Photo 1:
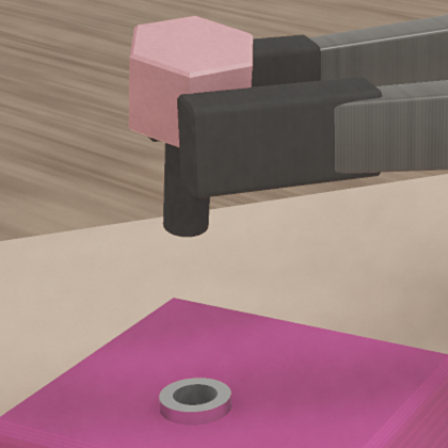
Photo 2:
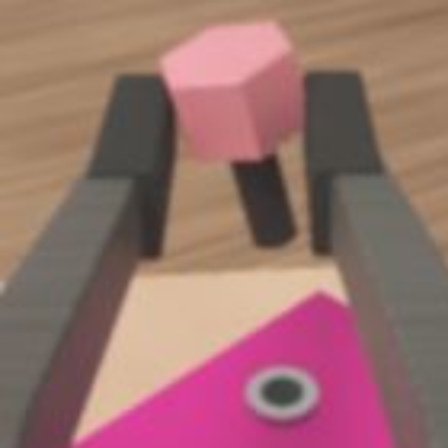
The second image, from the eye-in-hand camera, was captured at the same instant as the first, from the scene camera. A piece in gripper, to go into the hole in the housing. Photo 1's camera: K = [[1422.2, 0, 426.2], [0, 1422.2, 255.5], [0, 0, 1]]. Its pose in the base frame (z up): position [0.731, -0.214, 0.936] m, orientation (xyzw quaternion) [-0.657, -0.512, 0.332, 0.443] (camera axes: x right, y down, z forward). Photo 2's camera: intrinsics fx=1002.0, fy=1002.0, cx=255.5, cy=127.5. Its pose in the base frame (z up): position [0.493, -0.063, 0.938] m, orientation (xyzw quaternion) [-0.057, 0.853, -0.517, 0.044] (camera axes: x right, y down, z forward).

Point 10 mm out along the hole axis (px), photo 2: x=281, y=346
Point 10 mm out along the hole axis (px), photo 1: x=192, y=343
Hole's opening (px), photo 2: x=282, y=391
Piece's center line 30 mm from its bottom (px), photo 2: x=229, y=70
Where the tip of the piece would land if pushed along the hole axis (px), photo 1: x=194, y=397
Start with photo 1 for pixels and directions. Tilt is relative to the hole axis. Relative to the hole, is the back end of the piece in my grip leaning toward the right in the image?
Yes
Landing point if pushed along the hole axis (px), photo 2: x=276, y=390
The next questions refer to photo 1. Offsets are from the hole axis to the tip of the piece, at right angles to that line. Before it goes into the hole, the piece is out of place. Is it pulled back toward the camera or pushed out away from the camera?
Pulled back
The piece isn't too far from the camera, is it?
No, it isn't.
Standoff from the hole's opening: 32.2 mm
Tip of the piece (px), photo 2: x=275, y=235
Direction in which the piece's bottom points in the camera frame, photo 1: [-0.12, 0.83, 0.55]
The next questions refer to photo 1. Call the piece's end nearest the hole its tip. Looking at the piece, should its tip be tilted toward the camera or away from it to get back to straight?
toward
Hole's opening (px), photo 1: x=195, y=394
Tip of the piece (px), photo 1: x=185, y=224
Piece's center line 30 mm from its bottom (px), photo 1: x=192, y=61
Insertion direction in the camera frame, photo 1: [-0.02, 0.92, 0.39]
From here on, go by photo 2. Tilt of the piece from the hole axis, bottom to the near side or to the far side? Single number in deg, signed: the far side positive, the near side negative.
2
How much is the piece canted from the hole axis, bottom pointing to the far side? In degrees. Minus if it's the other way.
2
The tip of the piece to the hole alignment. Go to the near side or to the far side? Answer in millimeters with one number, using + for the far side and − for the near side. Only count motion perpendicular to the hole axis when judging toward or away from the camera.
-0.3
